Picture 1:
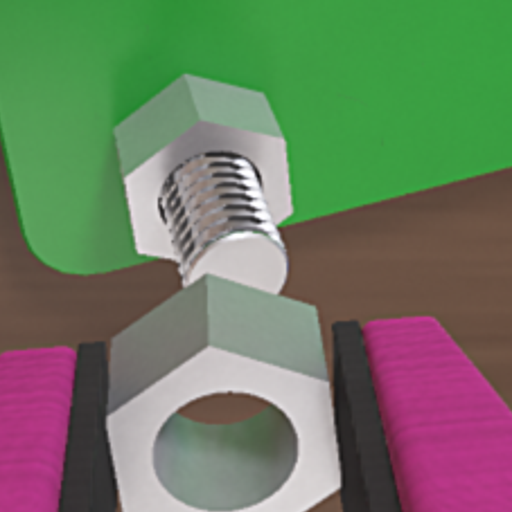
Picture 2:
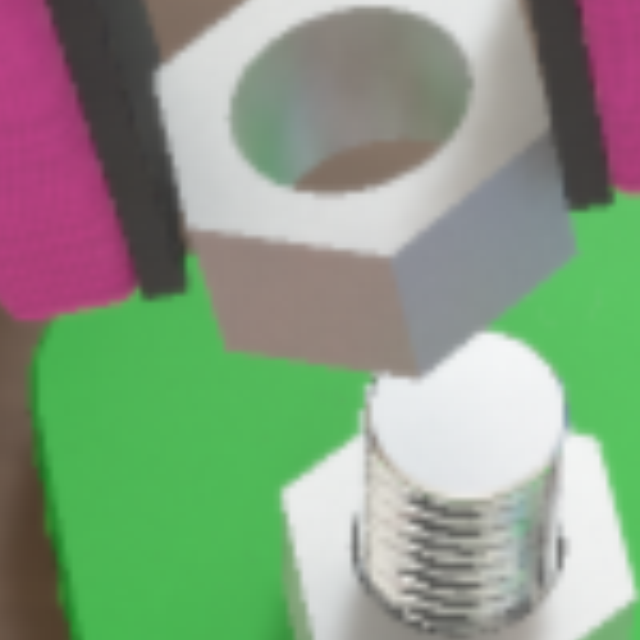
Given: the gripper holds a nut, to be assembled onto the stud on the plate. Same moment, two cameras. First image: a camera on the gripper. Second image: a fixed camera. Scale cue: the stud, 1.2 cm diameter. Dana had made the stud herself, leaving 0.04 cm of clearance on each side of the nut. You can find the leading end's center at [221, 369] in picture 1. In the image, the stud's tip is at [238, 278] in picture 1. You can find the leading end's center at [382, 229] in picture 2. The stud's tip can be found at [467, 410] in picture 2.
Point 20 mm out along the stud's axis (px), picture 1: [287, 429]
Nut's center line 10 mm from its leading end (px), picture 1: [225, 450]
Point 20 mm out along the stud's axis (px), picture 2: [483, 194]
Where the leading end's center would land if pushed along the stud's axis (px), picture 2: [376, 379]
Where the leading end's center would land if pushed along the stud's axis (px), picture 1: [193, 267]
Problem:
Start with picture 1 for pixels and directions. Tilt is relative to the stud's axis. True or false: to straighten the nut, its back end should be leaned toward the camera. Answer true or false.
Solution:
false
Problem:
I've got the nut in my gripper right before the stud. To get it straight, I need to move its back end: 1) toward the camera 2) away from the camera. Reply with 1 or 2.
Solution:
2
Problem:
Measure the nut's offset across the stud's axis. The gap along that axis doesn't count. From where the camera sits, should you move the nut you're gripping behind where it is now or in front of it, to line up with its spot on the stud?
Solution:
Behind
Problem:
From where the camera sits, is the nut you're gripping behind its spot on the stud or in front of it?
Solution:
In front
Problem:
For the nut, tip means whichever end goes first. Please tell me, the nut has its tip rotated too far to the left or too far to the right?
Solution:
Too far to the right.
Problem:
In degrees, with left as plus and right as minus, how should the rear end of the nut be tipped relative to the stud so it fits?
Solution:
-9°
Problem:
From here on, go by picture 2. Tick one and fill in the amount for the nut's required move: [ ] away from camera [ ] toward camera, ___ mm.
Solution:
Toward camera, 2 mm
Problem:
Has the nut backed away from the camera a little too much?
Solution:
Yes
